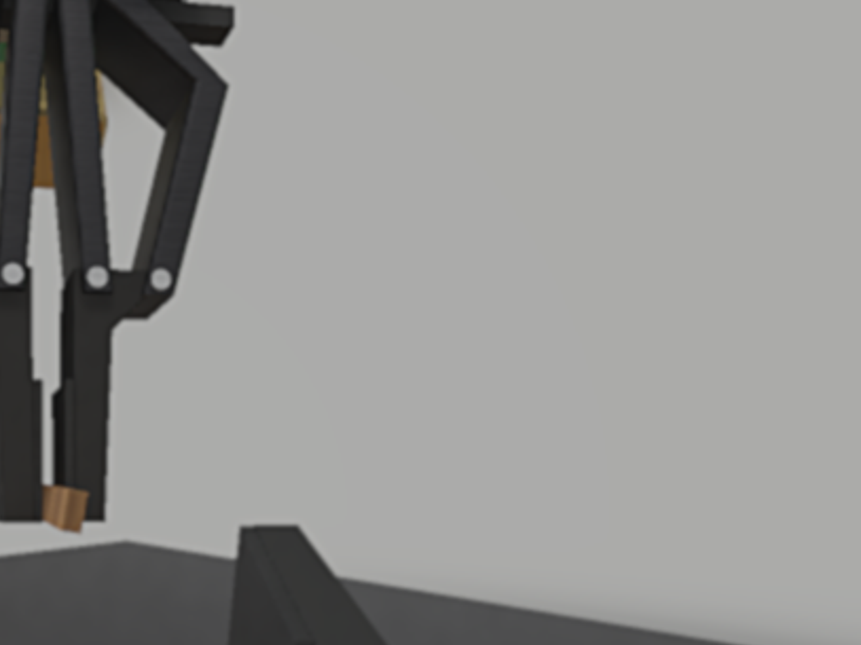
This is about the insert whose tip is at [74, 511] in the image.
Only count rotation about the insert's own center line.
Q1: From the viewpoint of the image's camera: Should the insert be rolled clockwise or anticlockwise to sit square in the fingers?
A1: Anticlockwise

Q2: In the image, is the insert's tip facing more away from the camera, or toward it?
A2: Toward
